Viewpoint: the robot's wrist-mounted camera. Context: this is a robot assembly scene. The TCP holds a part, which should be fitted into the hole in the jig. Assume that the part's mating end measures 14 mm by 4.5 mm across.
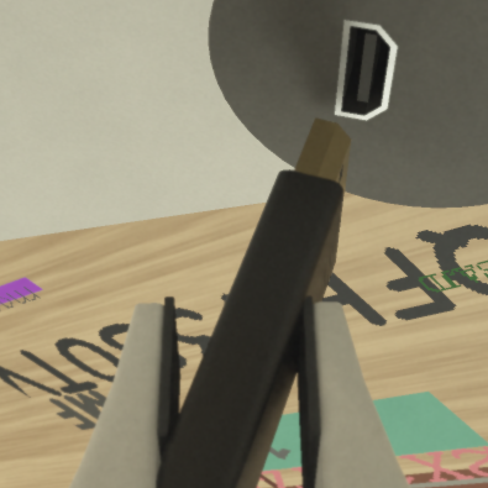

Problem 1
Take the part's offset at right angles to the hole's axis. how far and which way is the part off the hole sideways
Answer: 1.6 mm left
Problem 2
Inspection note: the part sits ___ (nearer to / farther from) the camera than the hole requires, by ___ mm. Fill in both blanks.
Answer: Farther from, 7.5 mm
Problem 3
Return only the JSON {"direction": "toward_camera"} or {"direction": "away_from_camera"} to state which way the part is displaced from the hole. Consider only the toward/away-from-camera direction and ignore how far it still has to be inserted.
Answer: {"direction": "away_from_camera"}
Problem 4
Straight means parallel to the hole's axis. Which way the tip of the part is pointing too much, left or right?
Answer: It points too much to the right.
